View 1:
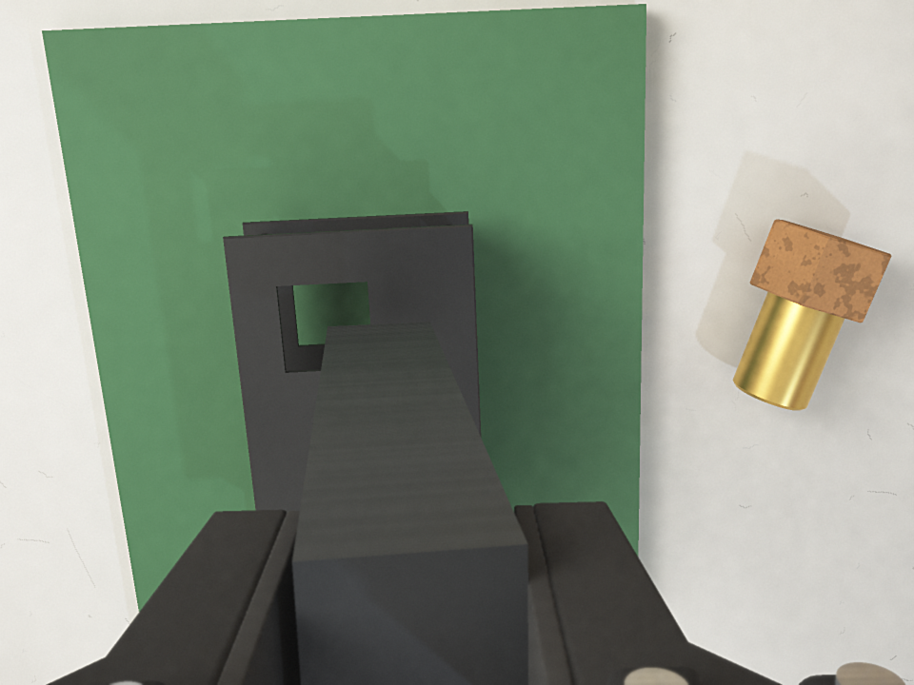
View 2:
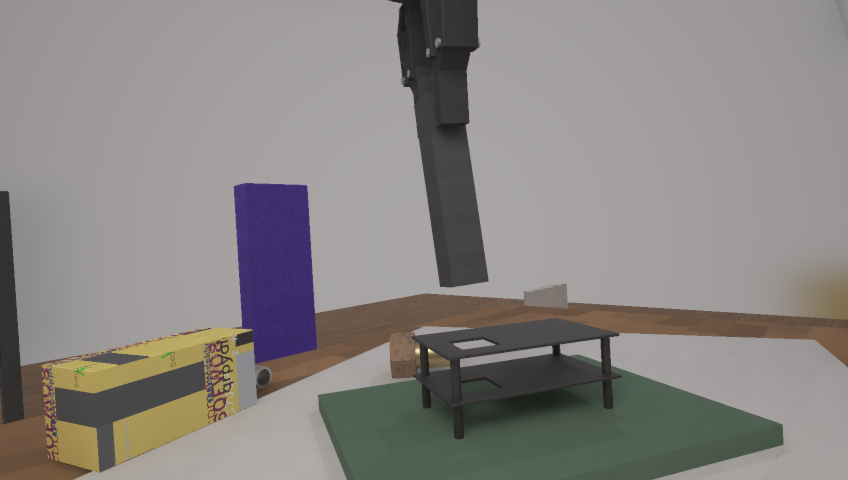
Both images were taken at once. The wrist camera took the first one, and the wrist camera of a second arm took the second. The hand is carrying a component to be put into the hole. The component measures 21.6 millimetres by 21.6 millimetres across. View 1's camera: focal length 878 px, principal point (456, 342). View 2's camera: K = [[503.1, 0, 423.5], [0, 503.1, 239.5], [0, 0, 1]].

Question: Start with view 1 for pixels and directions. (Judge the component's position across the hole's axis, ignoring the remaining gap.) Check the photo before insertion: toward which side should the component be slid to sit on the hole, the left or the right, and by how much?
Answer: The left, 15 mm

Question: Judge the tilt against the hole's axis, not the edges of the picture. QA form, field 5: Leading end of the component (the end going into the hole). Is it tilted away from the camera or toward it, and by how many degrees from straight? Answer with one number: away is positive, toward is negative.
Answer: 5.0°

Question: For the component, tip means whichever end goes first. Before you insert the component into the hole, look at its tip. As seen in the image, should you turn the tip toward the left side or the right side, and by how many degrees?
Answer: The right side, 3.3 degrees

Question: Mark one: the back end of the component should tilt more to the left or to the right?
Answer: left

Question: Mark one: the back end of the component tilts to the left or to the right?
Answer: right
